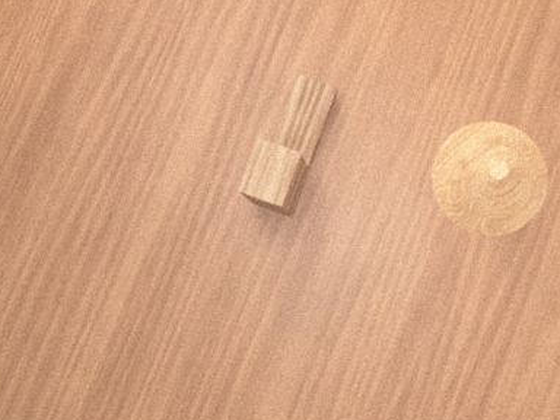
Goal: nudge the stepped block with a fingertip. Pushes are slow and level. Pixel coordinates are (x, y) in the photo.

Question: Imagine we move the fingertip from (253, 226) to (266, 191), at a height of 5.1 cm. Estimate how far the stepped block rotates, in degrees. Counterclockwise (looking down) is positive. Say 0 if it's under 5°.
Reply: 0
